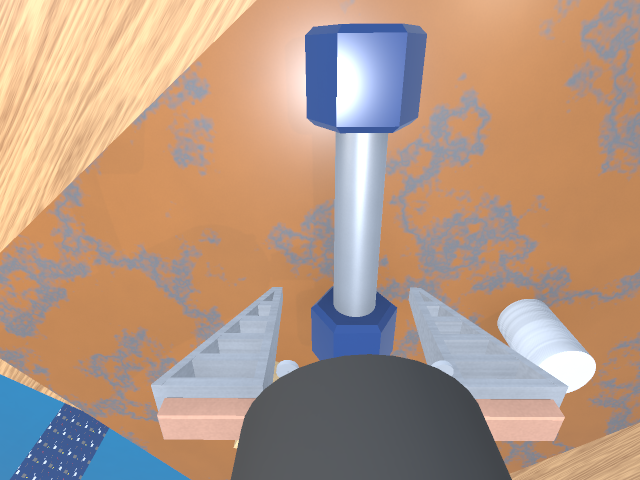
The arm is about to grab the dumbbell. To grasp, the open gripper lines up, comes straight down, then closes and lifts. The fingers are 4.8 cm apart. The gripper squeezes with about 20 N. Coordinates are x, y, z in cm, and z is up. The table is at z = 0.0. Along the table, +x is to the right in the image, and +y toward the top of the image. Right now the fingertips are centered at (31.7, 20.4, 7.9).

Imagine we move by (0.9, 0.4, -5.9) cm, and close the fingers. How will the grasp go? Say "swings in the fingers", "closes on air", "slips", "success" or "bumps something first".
success

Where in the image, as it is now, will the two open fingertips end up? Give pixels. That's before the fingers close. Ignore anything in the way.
(311, 219) and (404, 220)
